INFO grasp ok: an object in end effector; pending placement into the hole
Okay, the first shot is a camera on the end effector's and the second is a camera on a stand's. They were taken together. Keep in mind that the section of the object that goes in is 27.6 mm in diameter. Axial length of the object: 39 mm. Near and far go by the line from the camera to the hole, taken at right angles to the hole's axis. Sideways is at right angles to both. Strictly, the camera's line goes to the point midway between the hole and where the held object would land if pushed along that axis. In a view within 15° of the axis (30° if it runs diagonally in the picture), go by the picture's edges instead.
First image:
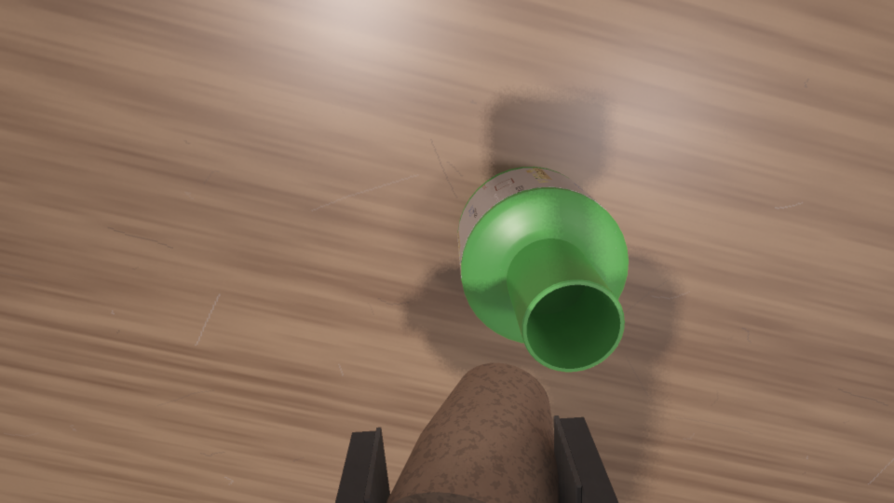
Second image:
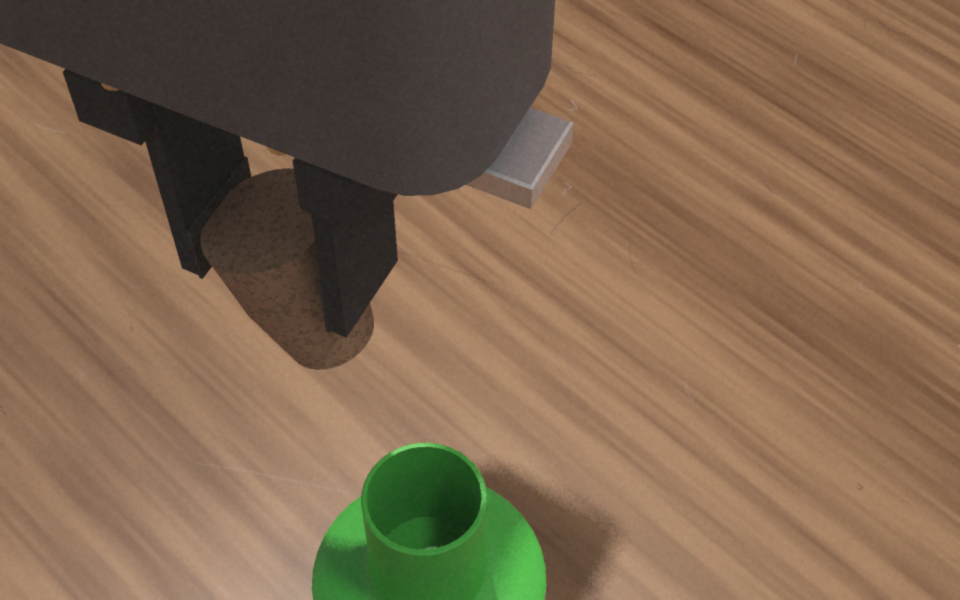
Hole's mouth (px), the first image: (573, 327)
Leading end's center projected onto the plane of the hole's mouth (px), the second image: (346, 433)
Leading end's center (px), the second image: (331, 332)
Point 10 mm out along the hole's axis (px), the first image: (581, 344)
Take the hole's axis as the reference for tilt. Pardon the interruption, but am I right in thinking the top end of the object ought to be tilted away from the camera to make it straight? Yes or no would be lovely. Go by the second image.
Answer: No
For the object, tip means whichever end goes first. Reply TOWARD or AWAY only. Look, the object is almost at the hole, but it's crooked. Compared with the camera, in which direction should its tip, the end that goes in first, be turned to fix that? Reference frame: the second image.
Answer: AWAY
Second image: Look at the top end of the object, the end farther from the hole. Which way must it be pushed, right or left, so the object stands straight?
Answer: Right
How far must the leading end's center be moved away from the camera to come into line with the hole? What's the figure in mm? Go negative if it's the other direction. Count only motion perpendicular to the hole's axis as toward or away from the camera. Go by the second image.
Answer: -20.8
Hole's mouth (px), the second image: (424, 496)
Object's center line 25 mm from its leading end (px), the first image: (479, 492)
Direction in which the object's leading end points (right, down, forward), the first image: [0.26, -0.39, 0.88]
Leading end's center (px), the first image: (502, 402)
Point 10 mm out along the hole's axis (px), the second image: (422, 477)
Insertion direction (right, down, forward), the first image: [0.00, -0.33, 0.95]
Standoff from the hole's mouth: 45.5 mm
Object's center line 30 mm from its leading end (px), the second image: (282, 247)
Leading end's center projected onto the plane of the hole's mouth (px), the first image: (485, 312)
